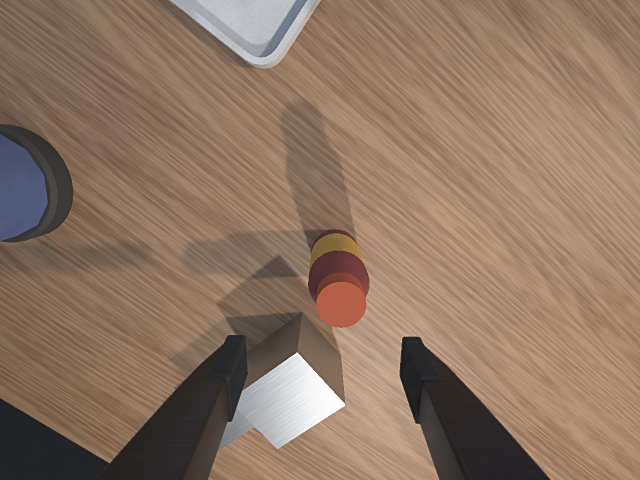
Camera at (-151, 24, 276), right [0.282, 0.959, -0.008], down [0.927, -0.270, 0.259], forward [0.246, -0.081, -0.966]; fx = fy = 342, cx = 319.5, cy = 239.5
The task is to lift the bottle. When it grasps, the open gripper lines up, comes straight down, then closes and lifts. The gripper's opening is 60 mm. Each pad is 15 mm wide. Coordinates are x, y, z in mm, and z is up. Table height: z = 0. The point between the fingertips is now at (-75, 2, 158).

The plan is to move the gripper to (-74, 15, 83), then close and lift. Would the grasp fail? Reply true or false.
false

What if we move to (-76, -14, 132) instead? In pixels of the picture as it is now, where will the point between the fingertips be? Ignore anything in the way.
(288, 329)

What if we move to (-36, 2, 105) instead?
(342, 359)

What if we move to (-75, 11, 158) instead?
(346, 350)

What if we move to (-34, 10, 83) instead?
(353, 338)

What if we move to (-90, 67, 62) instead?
(414, 222)

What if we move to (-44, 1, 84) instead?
(334, 328)
